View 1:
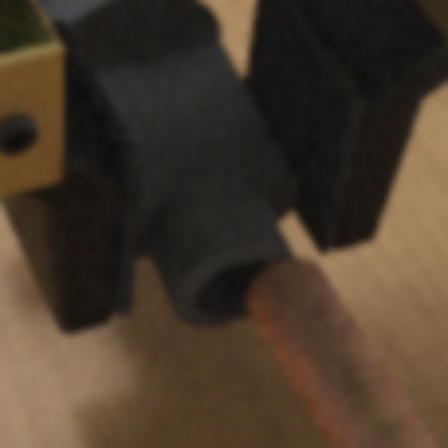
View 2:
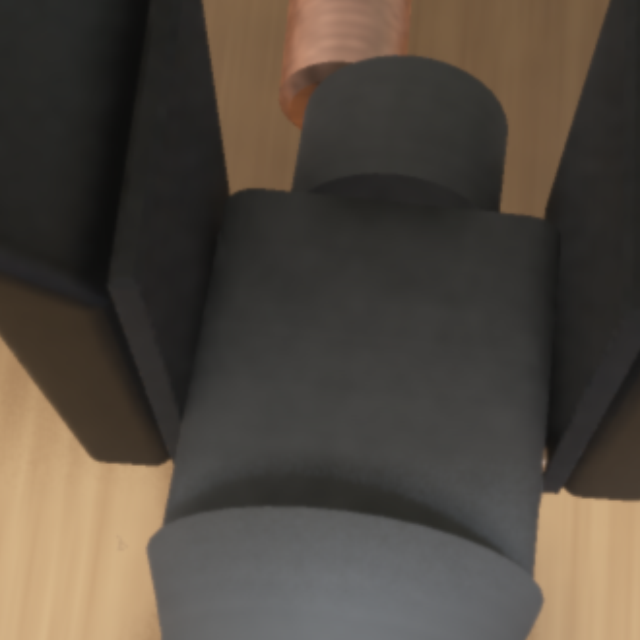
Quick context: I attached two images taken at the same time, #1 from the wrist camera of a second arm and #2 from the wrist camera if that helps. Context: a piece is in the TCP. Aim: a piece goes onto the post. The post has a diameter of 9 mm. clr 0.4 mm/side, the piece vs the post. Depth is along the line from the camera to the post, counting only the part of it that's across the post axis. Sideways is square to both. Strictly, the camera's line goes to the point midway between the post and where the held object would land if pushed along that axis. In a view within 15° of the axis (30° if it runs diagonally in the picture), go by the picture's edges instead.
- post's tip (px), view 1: (279, 281)
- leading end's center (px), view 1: (237, 288)
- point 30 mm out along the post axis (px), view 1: (168, 103)
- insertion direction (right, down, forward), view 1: [0.41, 0.63, -0.66]
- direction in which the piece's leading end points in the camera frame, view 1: [0.35, 0.71, -0.61]
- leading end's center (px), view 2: (405, 127)
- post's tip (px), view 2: (339, 113)
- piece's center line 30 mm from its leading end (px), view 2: (350, 517)
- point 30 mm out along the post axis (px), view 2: (303, 514)
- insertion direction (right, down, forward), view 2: [0.09, -0.97, 0.24]
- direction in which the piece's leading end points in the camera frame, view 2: [0.15, -0.93, 0.32]
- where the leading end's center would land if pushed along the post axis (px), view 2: (406, 117)
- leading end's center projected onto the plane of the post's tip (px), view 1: (240, 294)
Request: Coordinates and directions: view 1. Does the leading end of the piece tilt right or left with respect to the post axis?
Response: left
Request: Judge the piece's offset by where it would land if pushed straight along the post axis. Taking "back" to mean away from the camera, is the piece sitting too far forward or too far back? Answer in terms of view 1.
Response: too far forward
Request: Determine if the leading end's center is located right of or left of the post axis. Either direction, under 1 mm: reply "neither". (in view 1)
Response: left
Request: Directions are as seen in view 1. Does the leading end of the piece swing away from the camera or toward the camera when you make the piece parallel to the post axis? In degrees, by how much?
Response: toward, 3°
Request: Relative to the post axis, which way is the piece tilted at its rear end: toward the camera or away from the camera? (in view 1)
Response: toward
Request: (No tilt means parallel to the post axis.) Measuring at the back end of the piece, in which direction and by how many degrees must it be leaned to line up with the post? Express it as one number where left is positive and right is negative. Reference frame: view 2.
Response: -3°
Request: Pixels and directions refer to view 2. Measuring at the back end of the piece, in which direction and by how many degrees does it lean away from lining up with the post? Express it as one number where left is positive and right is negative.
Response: +3°
